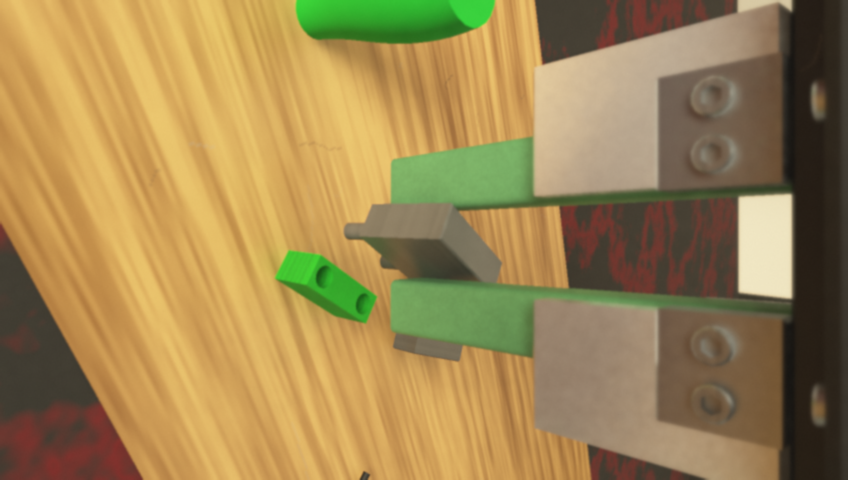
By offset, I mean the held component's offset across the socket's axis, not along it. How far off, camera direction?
5.1 mm too far from the camera.
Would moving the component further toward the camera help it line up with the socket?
Yes
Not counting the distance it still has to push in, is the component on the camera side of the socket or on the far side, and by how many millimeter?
On the far side, 5.1 mm.
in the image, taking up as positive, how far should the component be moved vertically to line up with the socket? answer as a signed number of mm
-12.5 mm
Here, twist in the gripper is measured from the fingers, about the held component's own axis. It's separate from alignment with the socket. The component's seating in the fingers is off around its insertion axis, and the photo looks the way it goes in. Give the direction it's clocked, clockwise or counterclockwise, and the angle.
clockwise, 29°
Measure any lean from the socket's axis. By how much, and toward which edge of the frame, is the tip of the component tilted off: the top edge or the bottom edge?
3° toward the bottom edge
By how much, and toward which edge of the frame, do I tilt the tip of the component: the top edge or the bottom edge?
3° toward the top edge
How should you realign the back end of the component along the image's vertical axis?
Tilt it down
